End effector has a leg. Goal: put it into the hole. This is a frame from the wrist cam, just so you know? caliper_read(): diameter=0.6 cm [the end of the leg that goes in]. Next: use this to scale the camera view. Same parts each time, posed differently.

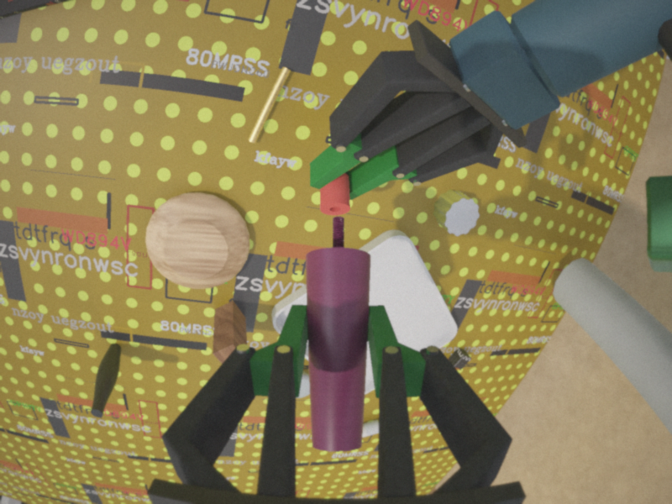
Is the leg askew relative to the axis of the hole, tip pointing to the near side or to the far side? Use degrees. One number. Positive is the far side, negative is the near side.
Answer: -1
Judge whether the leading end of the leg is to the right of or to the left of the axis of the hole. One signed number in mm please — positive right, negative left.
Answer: 1.6
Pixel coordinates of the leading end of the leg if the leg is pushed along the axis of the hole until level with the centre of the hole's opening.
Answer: [337, 185]
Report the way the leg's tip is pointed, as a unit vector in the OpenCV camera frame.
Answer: [0.01, -0.96, 0.29]

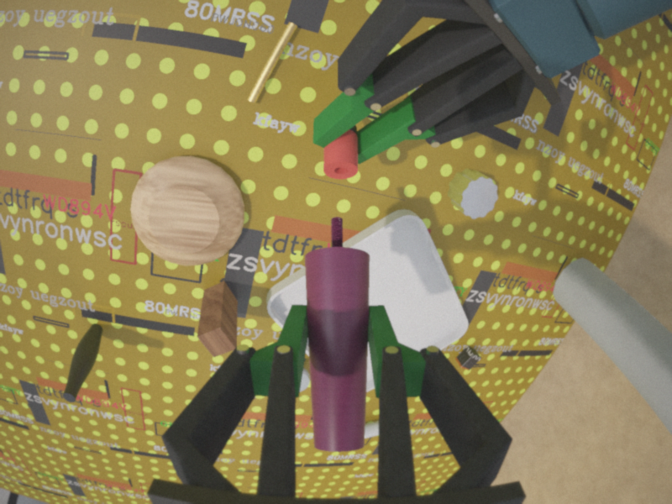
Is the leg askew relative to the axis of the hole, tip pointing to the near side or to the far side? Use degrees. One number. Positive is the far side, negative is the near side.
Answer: 0
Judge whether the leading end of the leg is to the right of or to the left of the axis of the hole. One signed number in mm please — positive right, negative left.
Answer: -1.8
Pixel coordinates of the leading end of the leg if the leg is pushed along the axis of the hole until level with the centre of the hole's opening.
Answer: [337, 175]
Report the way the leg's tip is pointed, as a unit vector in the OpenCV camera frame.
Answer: [-0.01, -0.95, 0.31]

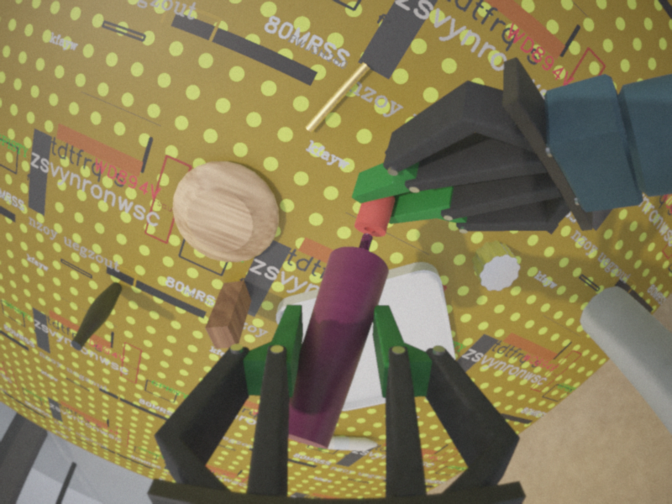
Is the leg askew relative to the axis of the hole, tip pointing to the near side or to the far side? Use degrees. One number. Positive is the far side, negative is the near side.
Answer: 19
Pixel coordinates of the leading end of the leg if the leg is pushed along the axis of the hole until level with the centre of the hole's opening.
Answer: [370, 228]
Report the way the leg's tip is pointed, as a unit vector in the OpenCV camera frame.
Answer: [0.28, -0.77, 0.56]

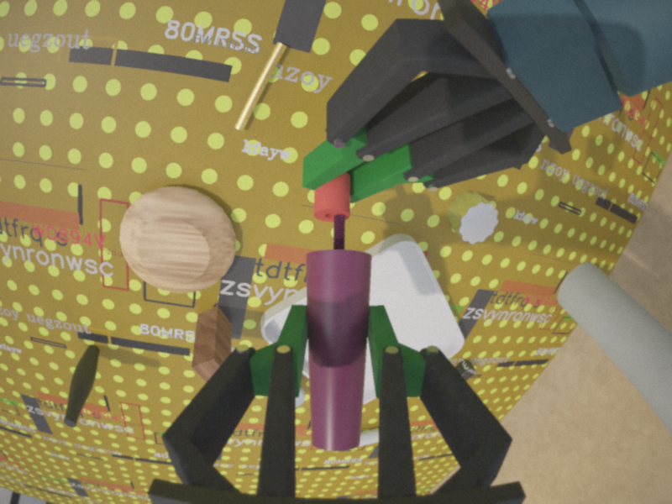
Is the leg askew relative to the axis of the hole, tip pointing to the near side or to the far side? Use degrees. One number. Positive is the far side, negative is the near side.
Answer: -4
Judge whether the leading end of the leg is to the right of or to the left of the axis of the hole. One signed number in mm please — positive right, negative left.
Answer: 3.8
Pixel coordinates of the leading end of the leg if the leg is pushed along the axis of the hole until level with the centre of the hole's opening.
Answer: [339, 215]
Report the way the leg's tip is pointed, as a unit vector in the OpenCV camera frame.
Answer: [0.02, -0.98, 0.20]

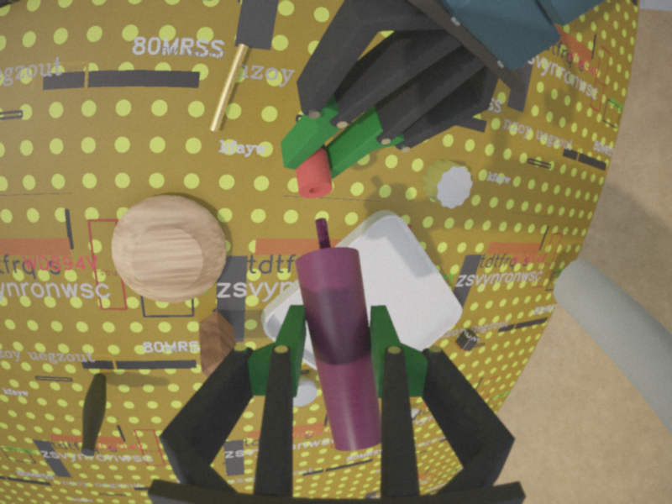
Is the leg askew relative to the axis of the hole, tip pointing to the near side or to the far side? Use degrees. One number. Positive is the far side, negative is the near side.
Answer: 0
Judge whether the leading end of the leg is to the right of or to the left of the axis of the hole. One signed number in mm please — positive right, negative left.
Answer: 0.0
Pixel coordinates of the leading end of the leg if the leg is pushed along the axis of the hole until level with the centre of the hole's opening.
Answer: [315, 190]
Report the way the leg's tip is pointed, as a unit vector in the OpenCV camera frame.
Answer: [-0.17, -0.94, 0.29]

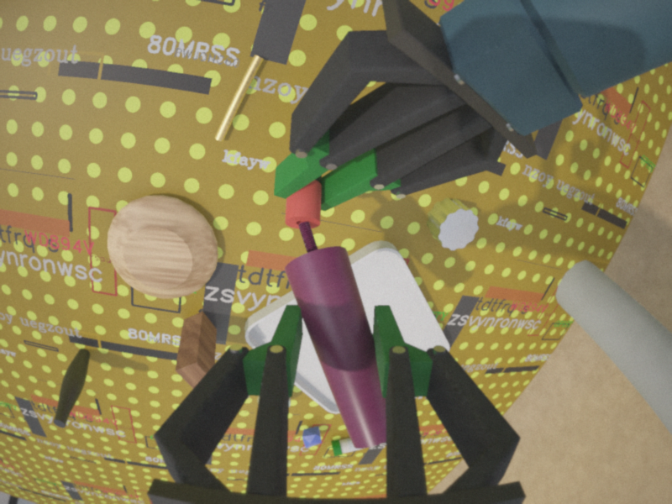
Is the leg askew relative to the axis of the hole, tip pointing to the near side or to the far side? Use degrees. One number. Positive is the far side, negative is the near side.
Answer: 3
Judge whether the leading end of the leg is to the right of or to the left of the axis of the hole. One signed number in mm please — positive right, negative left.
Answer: 0.5
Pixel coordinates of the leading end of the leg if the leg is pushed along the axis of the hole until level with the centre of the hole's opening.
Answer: [303, 221]
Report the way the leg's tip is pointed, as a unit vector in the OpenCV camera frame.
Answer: [-0.32, -0.90, 0.29]

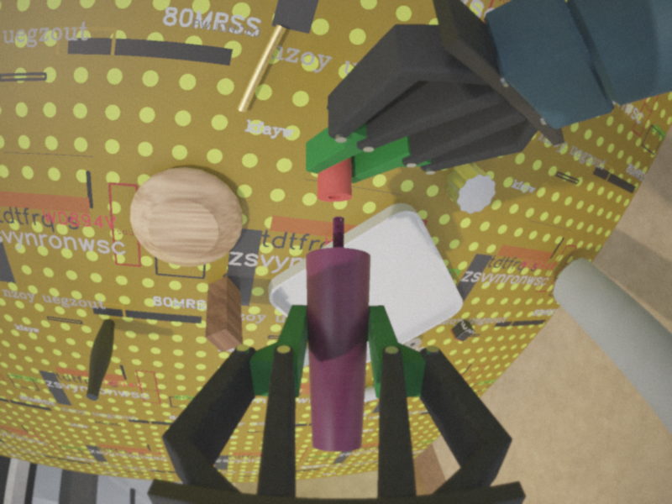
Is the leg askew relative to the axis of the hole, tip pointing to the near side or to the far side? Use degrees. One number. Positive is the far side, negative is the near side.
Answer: 9
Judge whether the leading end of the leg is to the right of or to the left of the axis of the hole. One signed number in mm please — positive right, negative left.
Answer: 2.0
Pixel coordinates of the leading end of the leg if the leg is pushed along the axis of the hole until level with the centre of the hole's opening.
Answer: [338, 195]
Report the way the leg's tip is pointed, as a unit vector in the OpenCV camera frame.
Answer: [0.01, -0.96, 0.29]

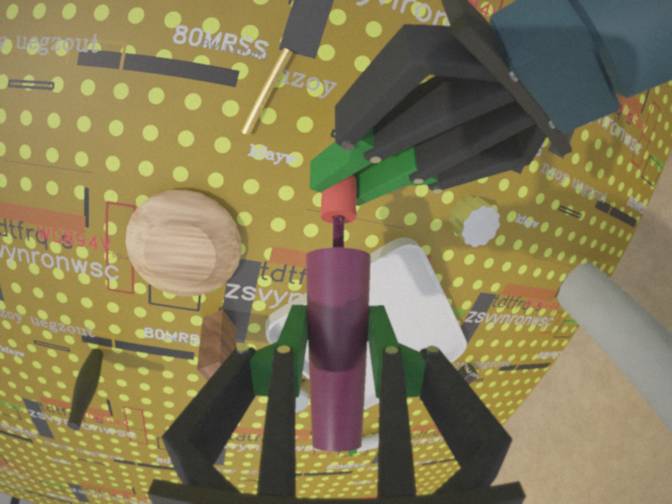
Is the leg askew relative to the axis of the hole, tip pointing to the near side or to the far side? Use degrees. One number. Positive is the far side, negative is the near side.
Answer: 0
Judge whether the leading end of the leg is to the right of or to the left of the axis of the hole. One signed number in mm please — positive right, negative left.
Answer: 0.0
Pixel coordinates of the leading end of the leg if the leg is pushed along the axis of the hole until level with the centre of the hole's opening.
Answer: [338, 217]
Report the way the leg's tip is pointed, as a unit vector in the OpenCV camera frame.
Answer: [0.01, -0.96, 0.29]
